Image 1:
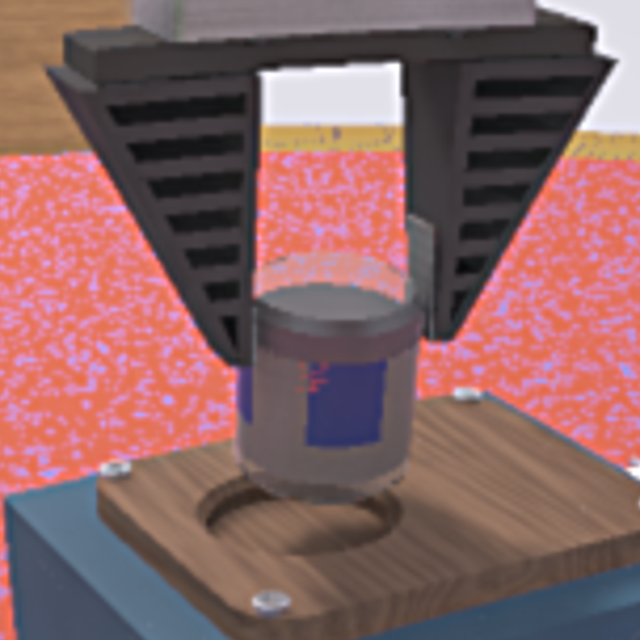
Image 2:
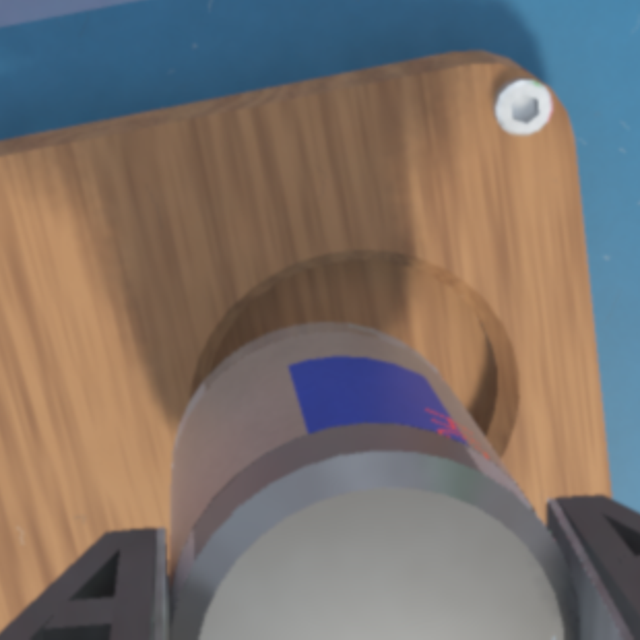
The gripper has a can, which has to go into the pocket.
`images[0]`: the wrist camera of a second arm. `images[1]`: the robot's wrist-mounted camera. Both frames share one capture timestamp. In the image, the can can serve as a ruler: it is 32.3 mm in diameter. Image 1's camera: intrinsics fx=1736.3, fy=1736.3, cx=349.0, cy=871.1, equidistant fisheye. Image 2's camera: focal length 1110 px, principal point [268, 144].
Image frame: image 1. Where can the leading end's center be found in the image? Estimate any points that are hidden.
[321, 463]
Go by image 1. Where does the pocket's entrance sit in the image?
[299, 509]
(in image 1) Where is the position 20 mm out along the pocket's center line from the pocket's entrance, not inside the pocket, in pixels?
[299, 409]
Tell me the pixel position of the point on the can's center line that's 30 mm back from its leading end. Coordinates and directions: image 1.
[330, 320]
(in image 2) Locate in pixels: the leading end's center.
[320, 460]
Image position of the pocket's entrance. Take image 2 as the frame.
[356, 405]
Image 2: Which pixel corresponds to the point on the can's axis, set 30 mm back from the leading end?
[366, 613]
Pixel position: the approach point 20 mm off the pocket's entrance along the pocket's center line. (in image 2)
[387, 508]
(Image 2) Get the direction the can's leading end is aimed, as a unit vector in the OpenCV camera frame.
[-0.08, -0.14, 0.99]
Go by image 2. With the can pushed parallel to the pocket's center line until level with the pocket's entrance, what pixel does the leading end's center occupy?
[312, 423]
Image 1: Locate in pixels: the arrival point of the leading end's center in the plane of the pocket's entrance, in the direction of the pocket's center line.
[321, 501]
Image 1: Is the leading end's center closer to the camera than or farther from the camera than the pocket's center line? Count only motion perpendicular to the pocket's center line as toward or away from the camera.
farther
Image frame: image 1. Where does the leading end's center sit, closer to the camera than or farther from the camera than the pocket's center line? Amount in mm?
farther, 4 mm
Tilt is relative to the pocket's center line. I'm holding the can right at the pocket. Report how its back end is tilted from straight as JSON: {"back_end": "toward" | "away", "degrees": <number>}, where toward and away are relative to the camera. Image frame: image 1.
{"back_end": "toward", "degrees": 8}
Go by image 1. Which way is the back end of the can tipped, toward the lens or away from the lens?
Toward the lens
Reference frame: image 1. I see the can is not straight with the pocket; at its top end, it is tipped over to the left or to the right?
It is tipped to the right.
